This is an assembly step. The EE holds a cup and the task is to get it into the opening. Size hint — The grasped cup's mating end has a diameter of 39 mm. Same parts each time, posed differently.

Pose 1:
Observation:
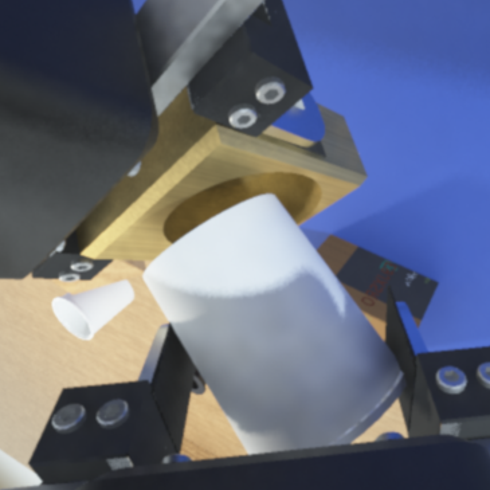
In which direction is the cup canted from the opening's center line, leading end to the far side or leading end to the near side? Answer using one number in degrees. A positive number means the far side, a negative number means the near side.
-12
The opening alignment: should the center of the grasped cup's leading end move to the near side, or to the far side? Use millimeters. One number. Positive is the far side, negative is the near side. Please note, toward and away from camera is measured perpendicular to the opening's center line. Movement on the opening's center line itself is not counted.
+8.6
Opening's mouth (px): x=245, y=216
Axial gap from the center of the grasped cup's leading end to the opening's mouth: 7.2 mm

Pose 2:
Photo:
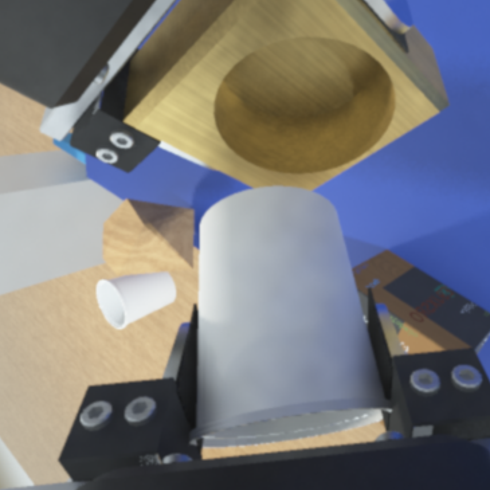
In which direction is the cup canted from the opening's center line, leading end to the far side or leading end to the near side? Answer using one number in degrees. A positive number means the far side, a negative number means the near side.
0
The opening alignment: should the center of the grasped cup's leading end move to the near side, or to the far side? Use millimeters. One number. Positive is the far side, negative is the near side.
-25.1
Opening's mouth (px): x=305, y=117
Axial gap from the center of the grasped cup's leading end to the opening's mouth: 16.3 mm

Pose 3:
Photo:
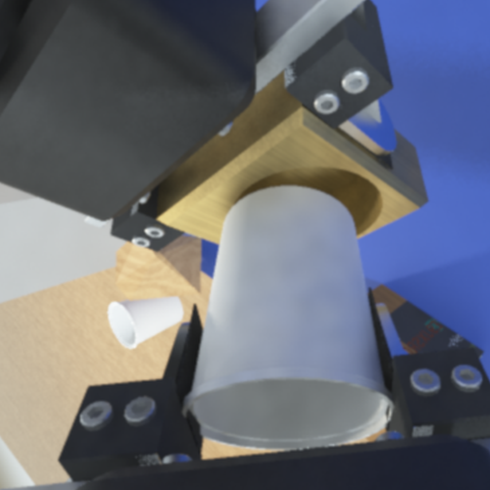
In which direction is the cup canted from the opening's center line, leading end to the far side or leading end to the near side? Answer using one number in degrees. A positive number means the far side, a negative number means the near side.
+11
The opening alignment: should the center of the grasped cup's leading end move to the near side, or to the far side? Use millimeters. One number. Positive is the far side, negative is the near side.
-0.4
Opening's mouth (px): x=308, y=214
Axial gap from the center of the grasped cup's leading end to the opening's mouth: 6.2 mm

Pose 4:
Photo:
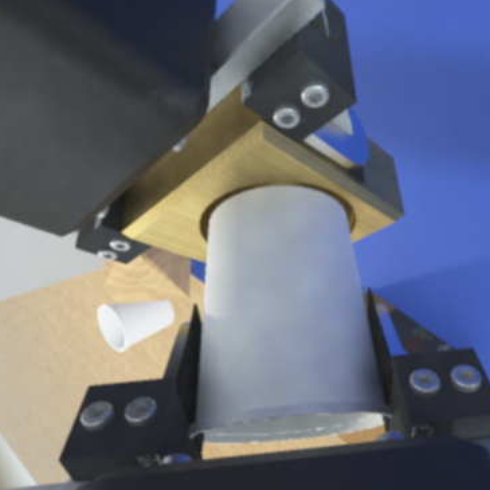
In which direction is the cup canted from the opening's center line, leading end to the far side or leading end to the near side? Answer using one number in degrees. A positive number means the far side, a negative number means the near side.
0
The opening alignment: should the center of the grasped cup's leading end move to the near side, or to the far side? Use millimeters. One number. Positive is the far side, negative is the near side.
+2.9
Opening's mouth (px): x=279, y=228
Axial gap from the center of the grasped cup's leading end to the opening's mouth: 1.2 mm

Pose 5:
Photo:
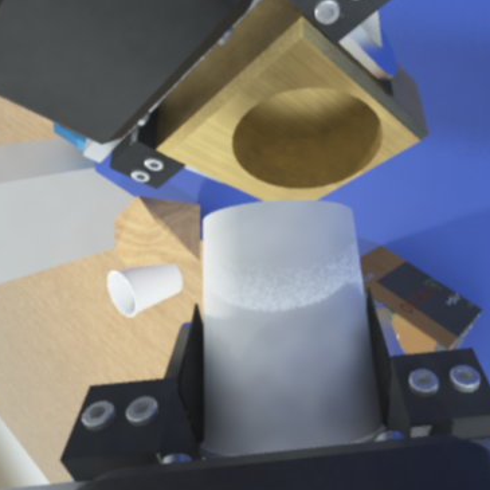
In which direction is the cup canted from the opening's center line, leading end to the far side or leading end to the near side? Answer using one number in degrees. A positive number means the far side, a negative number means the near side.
-18
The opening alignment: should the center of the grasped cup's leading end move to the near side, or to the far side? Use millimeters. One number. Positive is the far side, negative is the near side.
+6.1
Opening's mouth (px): x=308, y=146
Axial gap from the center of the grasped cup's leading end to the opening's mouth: 28.3 mm

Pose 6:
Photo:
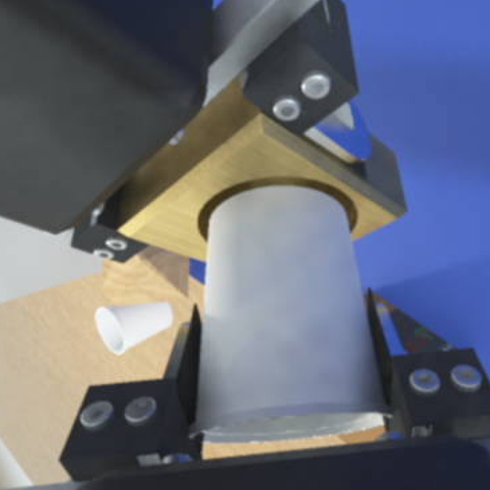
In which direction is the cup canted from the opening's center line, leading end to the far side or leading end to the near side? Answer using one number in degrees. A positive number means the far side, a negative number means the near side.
0
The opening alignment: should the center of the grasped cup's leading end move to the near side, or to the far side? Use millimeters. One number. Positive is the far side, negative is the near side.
0.0
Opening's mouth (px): x=279, y=225
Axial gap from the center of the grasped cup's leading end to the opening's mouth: 0.3 mm

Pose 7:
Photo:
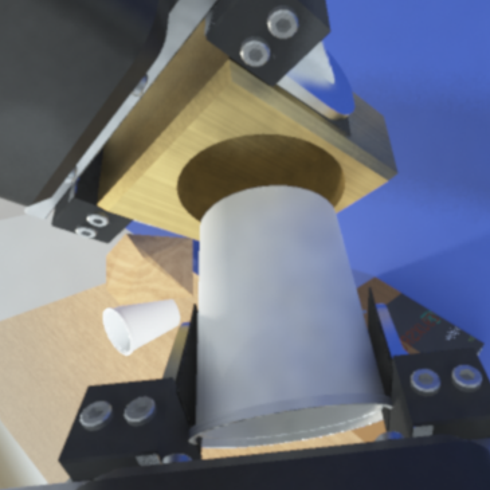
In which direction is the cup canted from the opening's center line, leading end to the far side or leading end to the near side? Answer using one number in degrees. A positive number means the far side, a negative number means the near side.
+1
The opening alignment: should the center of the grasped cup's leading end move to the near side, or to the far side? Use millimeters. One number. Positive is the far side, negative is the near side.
-9.5
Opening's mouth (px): x=263, y=193
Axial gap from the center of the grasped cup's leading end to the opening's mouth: 5.7 mm

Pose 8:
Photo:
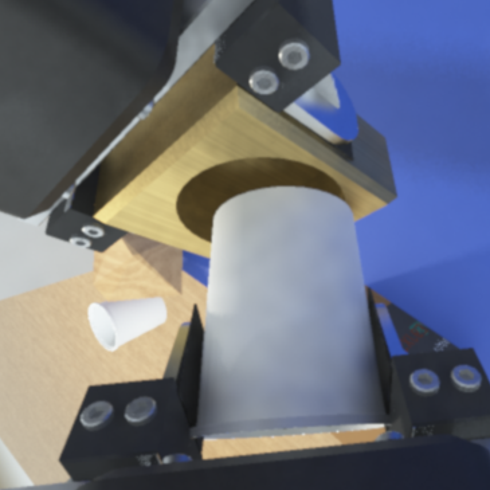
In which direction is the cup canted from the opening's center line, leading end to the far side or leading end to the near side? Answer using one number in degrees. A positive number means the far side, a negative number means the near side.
-4
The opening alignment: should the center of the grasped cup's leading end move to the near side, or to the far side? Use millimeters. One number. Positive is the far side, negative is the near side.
-4.4
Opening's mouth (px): x=262, y=211
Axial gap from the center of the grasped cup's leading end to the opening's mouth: 1.6 mm
